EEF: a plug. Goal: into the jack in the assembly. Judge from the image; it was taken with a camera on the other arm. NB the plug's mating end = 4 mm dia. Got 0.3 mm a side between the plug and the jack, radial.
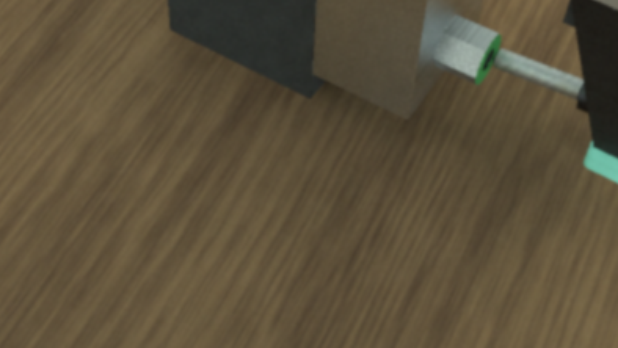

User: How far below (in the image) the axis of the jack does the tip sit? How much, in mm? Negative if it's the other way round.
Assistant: -1.0
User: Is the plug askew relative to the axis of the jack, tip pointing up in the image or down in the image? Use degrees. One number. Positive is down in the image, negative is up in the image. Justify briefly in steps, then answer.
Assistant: Tip at [495, 57]
10 mm back along its center line: [544, 75]
If it were straight, that would be at [544, 78]
The difference has a component of 2.7 px up in the image
At about 5.36 px/mm, that's 2.7 / 5.36 = 0.5 mm
Its tail end leans asin(0.5 / 10) = 3° that way, so its tip points down in the image
Answer: 3
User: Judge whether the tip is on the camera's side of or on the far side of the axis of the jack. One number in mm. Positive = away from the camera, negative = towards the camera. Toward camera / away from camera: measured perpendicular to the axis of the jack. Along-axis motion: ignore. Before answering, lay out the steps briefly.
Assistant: Tip at [495, 57], jack at [488, 59]
Gap along the axis ≈ 0.3 mm
Pushed straight in, it lands at [494, 56]
Its miss has a component of 4.4 px away from the camera
Scale that way ≈ 1.09 px/mm
Offset = 4.4 / 1.09 = 4.0 mm
Answer: 4.0
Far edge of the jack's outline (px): [490, 60]
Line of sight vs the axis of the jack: 78°
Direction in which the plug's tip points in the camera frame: [-0.83, -0.36, 0.43]
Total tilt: 5°
